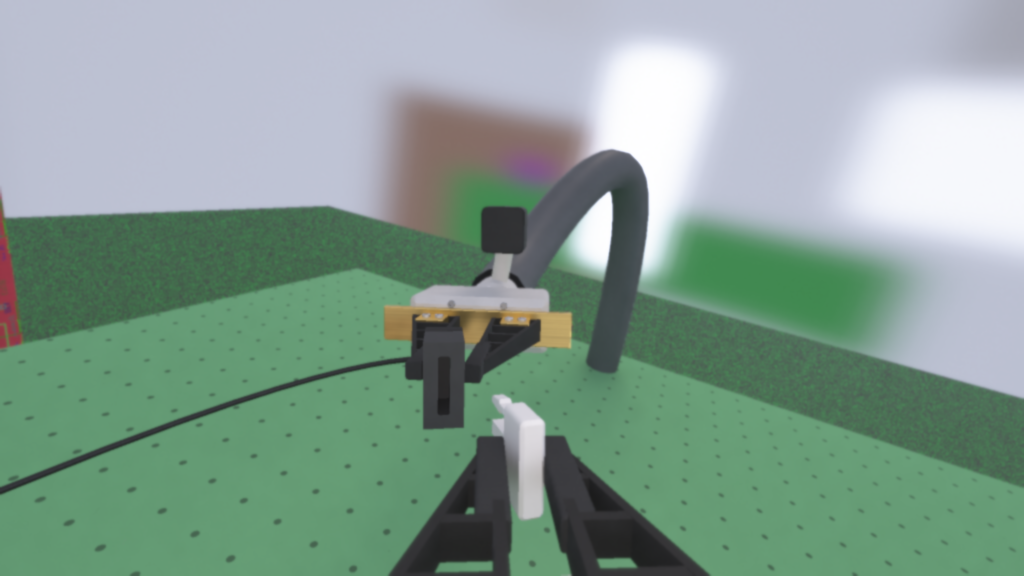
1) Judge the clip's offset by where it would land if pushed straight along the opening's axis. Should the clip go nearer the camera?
Yes
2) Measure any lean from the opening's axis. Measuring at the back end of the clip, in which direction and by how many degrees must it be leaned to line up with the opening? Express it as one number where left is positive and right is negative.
+9.5°
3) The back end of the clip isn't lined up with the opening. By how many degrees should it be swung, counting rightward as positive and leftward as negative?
-9.5°
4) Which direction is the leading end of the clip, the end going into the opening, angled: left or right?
left
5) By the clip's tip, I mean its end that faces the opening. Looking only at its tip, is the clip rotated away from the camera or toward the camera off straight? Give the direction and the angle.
Away from the camera, 2.4°
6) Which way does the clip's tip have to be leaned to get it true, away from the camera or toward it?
Toward
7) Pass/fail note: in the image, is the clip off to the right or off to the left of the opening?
Off to the right
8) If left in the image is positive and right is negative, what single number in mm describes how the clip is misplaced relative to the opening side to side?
-16.8 mm
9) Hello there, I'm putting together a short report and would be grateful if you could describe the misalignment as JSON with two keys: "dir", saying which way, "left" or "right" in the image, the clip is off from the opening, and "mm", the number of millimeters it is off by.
{"dir": "right", "mm": 16.8}
